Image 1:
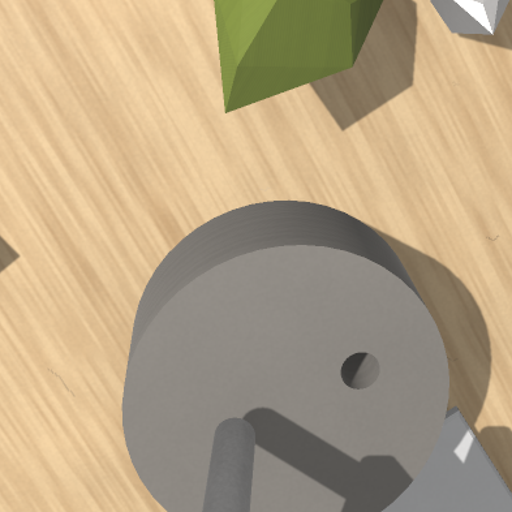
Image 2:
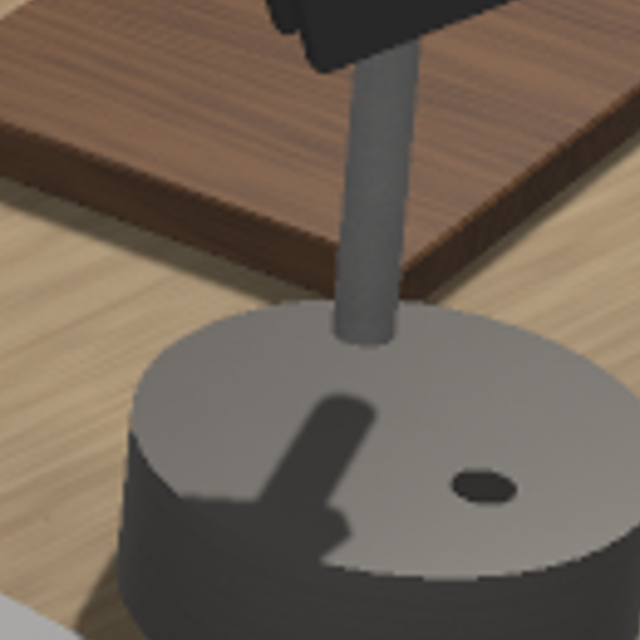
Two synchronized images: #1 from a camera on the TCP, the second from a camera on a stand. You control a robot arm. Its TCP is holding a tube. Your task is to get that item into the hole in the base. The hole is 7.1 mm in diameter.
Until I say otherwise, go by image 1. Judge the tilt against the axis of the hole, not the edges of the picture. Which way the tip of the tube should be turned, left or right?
It should be turned to the left.

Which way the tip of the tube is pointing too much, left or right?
It points too much to the right.

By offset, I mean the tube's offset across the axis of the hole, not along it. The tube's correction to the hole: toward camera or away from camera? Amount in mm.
Toward camera, 1.5 mm.

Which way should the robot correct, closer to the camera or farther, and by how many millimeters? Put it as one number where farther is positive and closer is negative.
-1.5 mm

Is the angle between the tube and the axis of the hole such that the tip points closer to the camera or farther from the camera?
Farther

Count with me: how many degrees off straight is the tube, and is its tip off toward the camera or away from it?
2.2 degrees, away from the camera.

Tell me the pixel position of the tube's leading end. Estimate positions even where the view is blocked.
(234, 436)

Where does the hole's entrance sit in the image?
(360, 370)

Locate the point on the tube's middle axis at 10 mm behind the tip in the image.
(229, 481)

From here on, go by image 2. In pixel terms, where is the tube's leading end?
(363, 334)

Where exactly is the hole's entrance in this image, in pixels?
(483, 487)

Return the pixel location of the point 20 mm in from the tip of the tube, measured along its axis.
(378, 162)

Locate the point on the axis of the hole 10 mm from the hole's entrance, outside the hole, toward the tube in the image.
(495, 406)

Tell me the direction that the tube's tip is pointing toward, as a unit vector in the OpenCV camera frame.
[-0.03, 0.91, 0.42]

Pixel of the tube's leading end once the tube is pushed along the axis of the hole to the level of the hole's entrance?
(356, 386)

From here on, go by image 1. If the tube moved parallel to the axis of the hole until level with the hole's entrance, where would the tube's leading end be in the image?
(233, 410)
